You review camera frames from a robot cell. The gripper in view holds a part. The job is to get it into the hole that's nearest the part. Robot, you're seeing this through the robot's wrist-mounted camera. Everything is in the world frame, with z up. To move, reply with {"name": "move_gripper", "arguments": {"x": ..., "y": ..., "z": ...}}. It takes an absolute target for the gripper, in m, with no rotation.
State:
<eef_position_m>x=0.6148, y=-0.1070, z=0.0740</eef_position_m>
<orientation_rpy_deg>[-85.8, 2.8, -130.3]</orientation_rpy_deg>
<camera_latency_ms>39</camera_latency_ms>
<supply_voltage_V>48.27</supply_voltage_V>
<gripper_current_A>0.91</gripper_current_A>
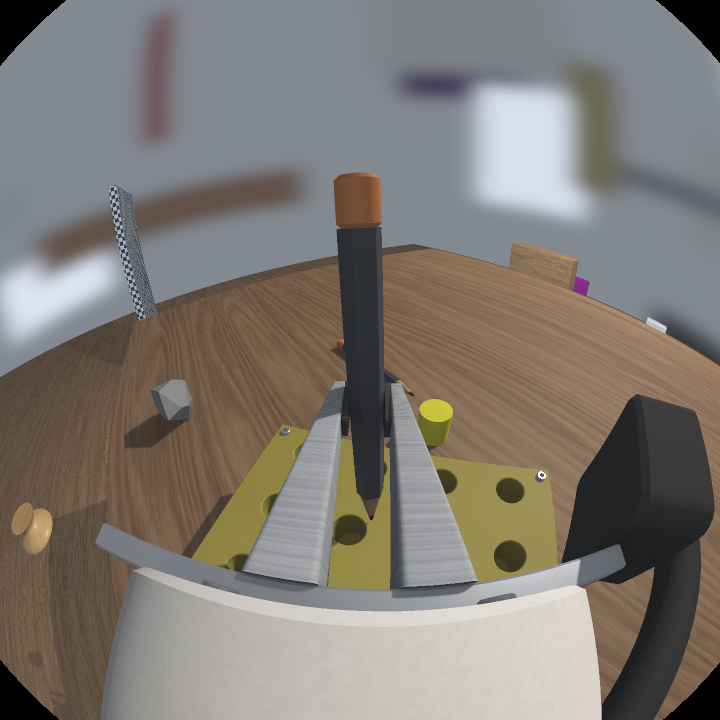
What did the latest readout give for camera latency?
39 ms
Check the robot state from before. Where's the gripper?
x=0.6148, y=-0.1070, z=0.0740
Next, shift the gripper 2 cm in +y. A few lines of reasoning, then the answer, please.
Now at x=0.6148, y=-0.1070, z=0.0740
Move by x=0.0000, y=0.0200, z=0.0000
x: 0.6148 + 0.0000 = 0.6148
y: -0.1070 + 0.0200 = -0.0870
z: 0.0740 + 0.0000 = 0.0740
Answer: {"name": "move_gripper", "arguments": {"x": 0.6148, "y": -0.0870, "z": 0.0740}}
